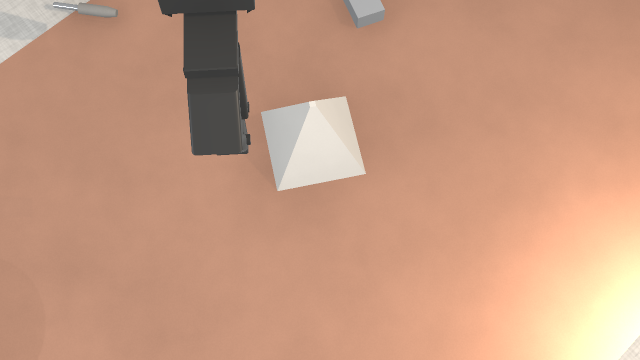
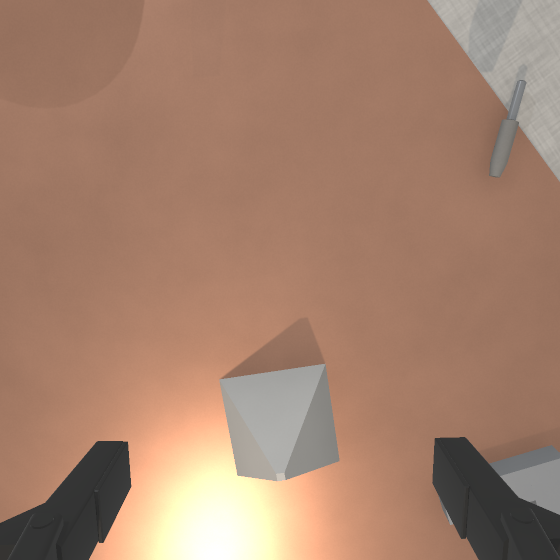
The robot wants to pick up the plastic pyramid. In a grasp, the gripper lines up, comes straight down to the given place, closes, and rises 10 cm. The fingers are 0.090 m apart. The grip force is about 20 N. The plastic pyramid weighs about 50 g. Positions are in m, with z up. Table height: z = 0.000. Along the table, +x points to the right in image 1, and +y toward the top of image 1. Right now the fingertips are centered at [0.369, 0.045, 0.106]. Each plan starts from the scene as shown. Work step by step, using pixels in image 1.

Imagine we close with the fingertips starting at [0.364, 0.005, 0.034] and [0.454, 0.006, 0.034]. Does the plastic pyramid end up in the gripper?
Open fingertips: [231, 184] and [391, 182]
Their height above the table: 0.034 m
Way in: clear.
Between the pads: nothing. They close 0.023 m to the side of it.
Answer: No.

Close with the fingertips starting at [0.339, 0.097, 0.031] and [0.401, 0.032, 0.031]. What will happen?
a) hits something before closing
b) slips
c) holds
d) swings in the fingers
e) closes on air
Open fingertips: [196, 47] and [297, 143]
Their height above the table: 0.031 m
Way in: a finger hits the plastic pyramid at [306, 133].
Answer: a
